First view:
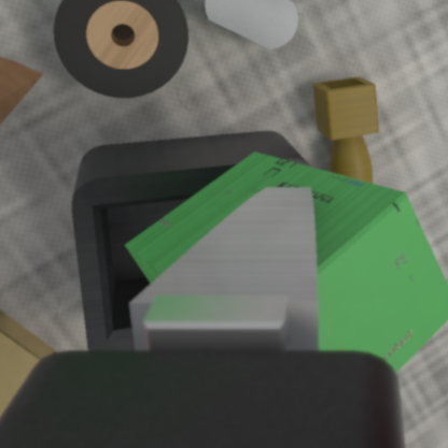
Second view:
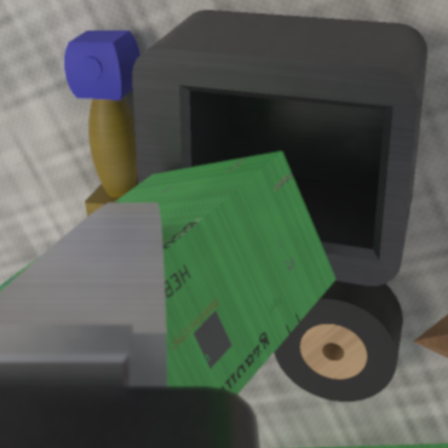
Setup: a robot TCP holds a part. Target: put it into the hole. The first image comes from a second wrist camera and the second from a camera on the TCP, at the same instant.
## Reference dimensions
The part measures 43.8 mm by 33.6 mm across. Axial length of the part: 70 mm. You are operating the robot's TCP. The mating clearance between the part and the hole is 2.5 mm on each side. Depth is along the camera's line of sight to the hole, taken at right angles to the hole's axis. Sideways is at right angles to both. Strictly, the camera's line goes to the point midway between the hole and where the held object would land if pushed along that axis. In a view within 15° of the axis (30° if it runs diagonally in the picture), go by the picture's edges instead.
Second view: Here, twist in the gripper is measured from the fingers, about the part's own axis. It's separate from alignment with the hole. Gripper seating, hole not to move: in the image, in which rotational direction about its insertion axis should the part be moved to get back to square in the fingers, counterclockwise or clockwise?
Clockwise

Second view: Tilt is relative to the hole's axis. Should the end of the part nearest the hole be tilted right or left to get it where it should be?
left

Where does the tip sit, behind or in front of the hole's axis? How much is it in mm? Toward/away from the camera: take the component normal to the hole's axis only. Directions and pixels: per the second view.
behind, 11.6 mm

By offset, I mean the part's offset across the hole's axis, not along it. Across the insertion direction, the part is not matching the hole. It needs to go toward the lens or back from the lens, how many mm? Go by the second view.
Toward the lens, 11.6 mm.

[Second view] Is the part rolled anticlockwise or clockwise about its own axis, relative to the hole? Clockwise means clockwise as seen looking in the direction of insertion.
anticlockwise

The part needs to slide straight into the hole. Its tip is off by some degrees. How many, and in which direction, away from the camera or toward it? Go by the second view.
12 degrees, toward the camera.

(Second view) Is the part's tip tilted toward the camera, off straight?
Yes.
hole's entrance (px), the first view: [192, 262]
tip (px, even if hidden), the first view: [220, 242]
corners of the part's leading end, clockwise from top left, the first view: [128, 244], [252, 155], [299, 240], [187, 332]
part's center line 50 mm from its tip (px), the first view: [313, 292]
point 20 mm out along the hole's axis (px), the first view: [199, 291]
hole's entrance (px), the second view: [279, 173]
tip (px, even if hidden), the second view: [240, 221]
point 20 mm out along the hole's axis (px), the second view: [260, 211]
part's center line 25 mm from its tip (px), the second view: [180, 276]
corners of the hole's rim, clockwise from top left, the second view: [186, 93], [383, 113], [372, 253], [190, 225]
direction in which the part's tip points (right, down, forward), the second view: [0.58, -0.42, 0.70]
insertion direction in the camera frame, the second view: [0.31, -0.39, 0.87]
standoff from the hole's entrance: 10.3 mm
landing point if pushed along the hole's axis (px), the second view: [251, 202]
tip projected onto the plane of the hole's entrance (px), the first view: [215, 229]
